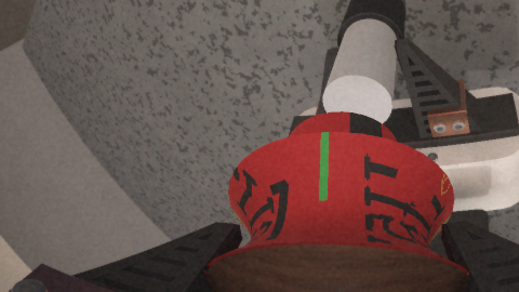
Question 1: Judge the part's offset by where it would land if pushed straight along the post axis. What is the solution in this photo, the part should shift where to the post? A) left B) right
B

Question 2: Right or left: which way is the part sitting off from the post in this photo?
left

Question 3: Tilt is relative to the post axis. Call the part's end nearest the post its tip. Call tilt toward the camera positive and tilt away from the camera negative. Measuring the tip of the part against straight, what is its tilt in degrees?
-2°

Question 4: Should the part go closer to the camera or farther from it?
Farther

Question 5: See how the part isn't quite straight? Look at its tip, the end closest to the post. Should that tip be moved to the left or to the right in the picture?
Right

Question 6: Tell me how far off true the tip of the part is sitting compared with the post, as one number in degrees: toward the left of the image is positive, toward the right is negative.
7°
